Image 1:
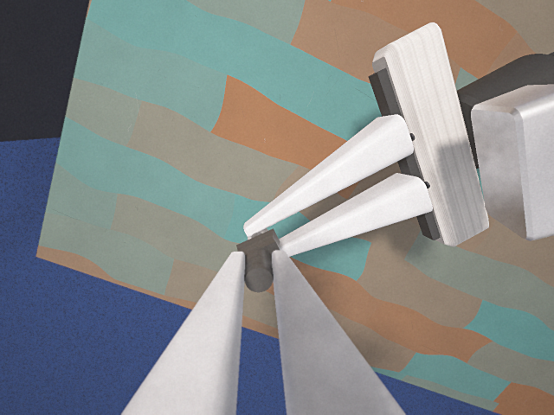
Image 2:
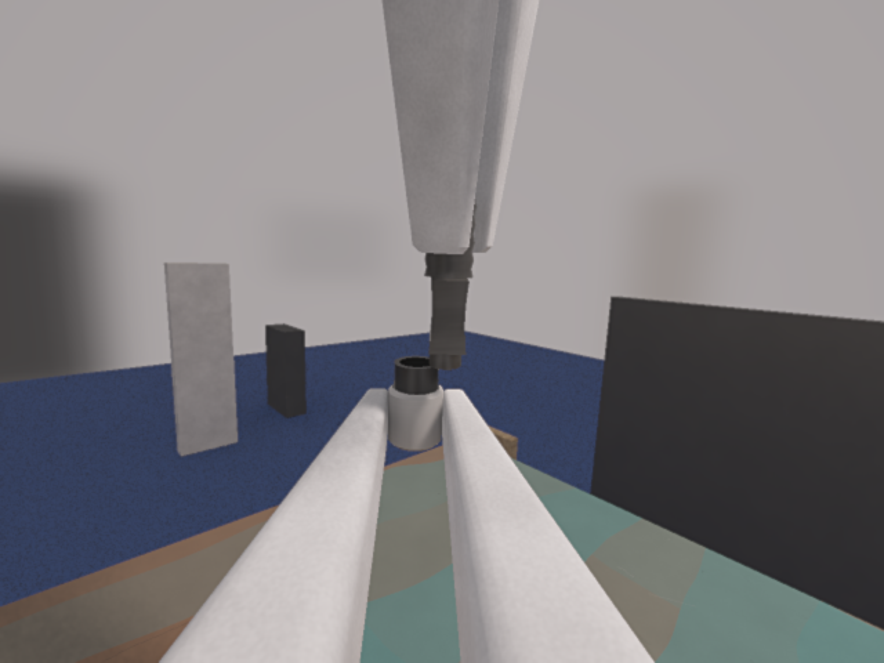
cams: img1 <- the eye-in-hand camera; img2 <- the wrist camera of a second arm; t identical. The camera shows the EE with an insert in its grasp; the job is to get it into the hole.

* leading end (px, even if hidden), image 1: (258, 239)
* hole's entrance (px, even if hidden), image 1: (259, 251)
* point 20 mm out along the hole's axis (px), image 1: (260, 268)
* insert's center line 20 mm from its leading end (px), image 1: (258, 254)
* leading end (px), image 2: (445, 365)
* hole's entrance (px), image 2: (416, 362)
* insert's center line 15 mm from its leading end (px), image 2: (447, 312)
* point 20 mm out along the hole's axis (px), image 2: (418, 291)
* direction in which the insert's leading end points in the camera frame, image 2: [-0.04, 0.98, 0.22]
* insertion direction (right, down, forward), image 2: [-0.04, 0.98, 0.22]
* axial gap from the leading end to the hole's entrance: 0.2 mm
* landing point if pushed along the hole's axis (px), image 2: (445, 365)
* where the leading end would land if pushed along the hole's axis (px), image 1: (258, 239)
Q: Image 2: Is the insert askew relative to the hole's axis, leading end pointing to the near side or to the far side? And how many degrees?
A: 0.0 degrees
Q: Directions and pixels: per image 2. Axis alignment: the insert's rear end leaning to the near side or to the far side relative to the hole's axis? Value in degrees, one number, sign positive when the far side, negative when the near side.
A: 0.0
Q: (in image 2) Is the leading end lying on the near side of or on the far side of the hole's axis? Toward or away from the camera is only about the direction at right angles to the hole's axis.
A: near side
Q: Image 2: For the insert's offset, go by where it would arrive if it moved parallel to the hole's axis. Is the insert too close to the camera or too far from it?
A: Too close
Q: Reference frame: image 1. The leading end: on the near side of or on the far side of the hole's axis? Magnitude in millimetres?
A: near side, 8.4 mm
